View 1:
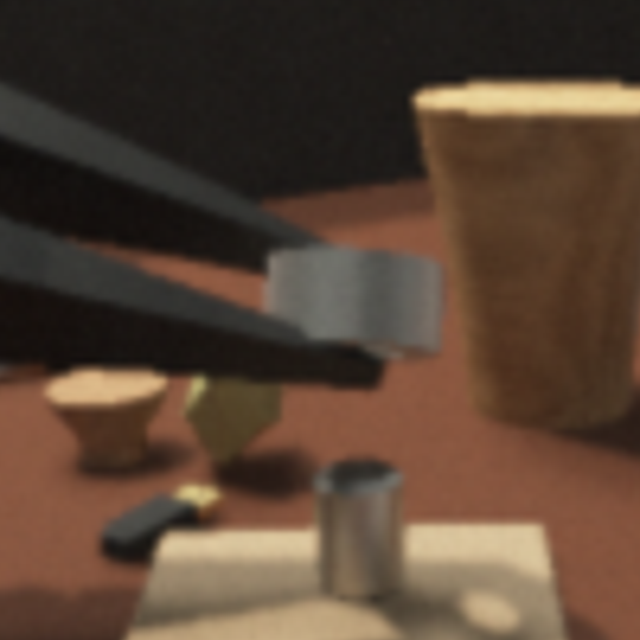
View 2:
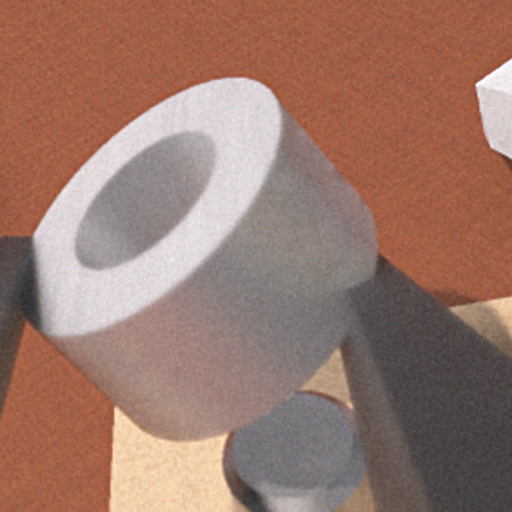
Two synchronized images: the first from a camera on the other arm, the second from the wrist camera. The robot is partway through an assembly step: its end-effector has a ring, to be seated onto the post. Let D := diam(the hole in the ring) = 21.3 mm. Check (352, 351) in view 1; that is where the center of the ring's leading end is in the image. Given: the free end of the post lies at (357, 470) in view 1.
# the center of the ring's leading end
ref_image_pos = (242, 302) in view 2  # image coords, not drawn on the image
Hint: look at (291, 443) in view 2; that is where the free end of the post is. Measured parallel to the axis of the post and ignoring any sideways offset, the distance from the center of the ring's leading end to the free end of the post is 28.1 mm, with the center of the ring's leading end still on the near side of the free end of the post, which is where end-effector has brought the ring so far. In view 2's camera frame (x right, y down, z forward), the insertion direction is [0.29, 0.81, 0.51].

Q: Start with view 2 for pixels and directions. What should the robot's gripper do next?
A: Tilt the ring's top 21° right and 10° to the near side, pivoting on its lower end. Then guide it straight on.
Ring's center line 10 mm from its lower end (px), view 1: (354, 306)
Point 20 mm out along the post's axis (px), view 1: (353, 386)
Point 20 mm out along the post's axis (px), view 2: (257, 346)
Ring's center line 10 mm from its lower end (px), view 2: (193, 250)
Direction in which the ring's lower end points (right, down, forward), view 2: [0.63, 0.71, 0.33]
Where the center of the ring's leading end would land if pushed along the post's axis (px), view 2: (291, 443)
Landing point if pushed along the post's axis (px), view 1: (357, 470)
